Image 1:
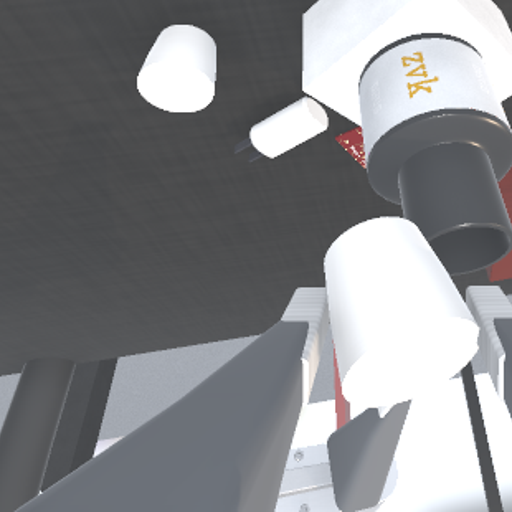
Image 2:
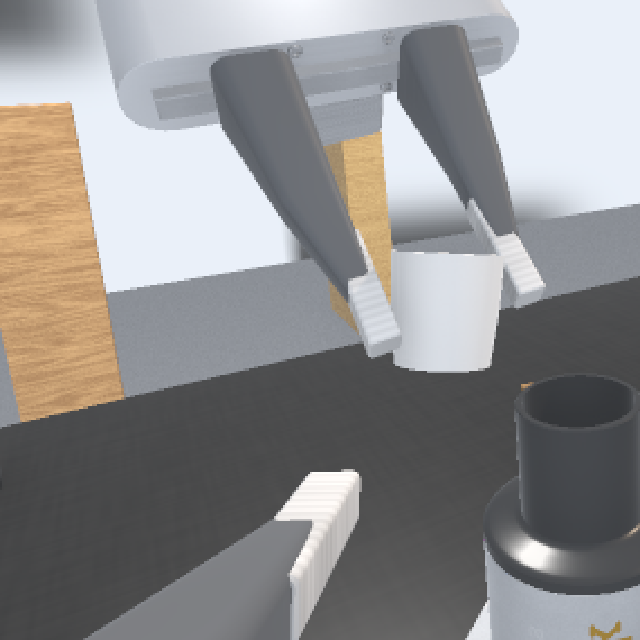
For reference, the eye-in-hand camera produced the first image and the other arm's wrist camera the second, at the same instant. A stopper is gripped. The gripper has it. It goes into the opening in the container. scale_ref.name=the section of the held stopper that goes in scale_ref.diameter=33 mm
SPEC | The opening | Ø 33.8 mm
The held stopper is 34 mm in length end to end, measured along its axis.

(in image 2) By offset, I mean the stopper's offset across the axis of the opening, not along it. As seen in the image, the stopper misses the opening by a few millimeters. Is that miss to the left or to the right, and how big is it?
To the left, 40 mm
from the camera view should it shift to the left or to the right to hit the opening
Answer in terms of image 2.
to the right
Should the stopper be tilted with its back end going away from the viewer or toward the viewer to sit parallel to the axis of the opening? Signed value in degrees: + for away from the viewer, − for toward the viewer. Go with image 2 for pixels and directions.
-14
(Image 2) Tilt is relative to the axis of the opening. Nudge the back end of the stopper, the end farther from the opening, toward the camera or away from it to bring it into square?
Toward the camera
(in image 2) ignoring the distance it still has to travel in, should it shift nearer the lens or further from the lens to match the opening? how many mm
nearer the lens, 11 mm
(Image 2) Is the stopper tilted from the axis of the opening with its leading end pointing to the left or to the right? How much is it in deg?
Left, 6 degrees
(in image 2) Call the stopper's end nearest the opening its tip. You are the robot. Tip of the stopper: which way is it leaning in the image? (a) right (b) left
b
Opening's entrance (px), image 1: (463, 252)
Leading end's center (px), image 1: (374, 253)
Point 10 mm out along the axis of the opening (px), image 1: (470, 279)
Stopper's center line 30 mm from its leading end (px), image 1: (409, 349)
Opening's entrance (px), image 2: (578, 399)
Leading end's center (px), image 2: (442, 363)
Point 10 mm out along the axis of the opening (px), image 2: (577, 367)
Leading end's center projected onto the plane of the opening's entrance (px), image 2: (444, 393)
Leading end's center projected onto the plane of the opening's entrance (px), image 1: (370, 223)
